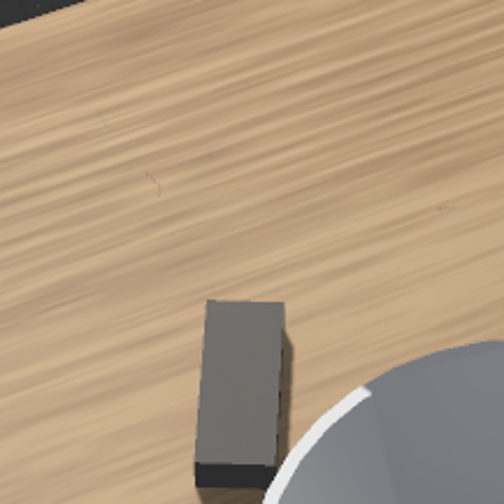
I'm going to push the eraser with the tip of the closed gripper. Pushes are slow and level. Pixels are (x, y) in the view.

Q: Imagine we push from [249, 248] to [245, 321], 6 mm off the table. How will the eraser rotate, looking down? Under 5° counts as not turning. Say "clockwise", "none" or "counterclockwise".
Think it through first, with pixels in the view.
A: In the view, it goes mostly down.
The center of mass is at [240, 393].
The push's line passes through the center of mass.
Pushing down, through the center of mass, slides it with almost no turn.
Answer: none
